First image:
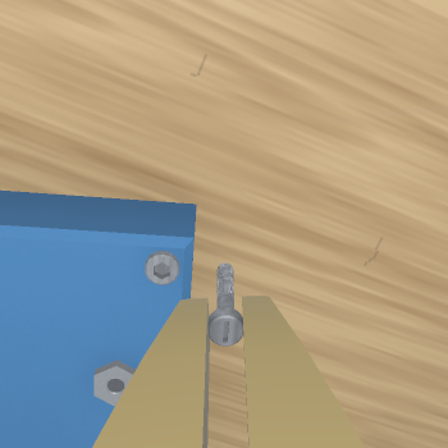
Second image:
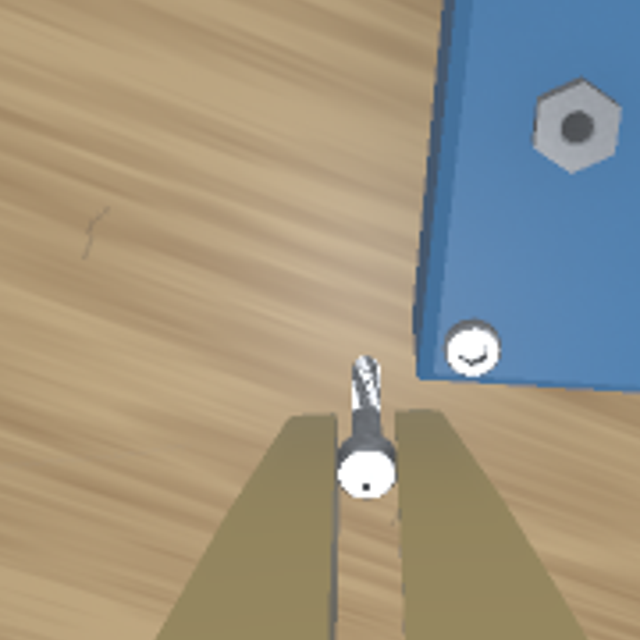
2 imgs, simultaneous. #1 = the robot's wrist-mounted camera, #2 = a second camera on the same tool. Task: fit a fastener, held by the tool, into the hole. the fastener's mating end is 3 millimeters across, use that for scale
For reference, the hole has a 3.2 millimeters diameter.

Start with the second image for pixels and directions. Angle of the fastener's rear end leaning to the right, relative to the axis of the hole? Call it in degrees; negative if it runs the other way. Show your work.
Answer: Leading end at (366, 367)
20 mm back along its center line: (367, 463)
If it were straight, that would be at (367, 463)
The difference has a component of 0.0 px to the right
At about 10.6 px/mm, that's 0.0 / 10.6 = 0.0 mm
Its rear end leans asin(0.0 / 20) = 0° that way
Final answer: 0
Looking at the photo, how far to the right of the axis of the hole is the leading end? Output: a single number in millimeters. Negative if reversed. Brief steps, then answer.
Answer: Leading end at (366, 367), hole at (577, 128)
Gap along the axis ≈ 1.5 mm
Pushed straight in, it lands at (366, 361)
Its miss has a component of 250.9 px to the left
Scale that way ≈ 9.55 px/mm
Offset = 250.9 / 9.55 = 26.3 mm
Final answer: -26.3
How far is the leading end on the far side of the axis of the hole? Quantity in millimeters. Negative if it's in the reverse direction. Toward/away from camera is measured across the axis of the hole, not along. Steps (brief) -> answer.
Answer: The second image: leading end at (366, 367), hole at (577, 128)
The first image: leading end at (225, 269), hole at (115, 386)
Let g be the gap along the axis, d the offset away from the second image's camera, and s the offset to the right in the second image
s ≈ -26.3 mm
In the second image it looks 13.0 mm out along the axis: 0.33 g + 0.91 d + 0.26 s = 13.0
In the first image it looks -23.9 mm out along the axis: 0.58 g - 0.74 d + 0.33 s = -23.9
Solving: g = 1.1 mm, d = 21.4 mm
Final answer: 21.4
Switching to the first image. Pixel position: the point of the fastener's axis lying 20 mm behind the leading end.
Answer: (225, 325)
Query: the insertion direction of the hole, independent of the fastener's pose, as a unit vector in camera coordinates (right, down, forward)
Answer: [-0.07, -0.42, 0.90]
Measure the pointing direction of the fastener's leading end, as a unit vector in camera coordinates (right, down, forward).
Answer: [-0.07, -0.42, 0.90]
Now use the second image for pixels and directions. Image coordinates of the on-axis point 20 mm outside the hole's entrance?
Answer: (609, 195)
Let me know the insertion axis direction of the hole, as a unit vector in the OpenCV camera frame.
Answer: [-0.07, -0.42, 0.90]
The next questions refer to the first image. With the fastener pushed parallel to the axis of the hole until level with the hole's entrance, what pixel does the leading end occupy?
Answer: (225, 265)
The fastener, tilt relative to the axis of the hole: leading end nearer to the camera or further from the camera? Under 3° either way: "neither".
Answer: neither
